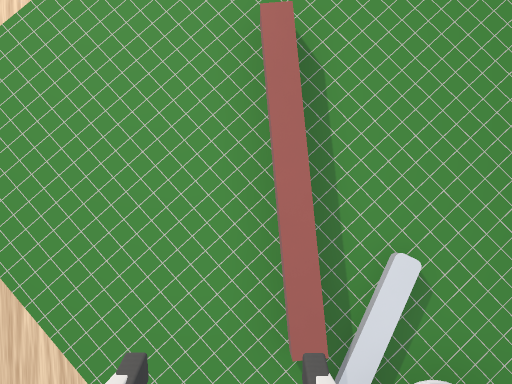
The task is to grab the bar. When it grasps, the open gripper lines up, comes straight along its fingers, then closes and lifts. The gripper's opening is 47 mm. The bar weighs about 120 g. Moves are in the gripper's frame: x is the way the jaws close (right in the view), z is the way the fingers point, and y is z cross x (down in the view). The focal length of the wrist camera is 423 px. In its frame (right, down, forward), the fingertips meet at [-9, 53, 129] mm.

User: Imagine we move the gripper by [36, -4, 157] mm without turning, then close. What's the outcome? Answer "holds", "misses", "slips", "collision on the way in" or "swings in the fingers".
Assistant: holds

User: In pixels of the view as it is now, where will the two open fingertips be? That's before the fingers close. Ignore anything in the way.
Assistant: [261, 213] and [332, 213]

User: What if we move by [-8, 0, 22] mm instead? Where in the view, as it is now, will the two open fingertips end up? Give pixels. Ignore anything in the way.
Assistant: [141, 327] and [273, 327]

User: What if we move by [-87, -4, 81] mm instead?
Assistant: [13, 255] and [108, 255]
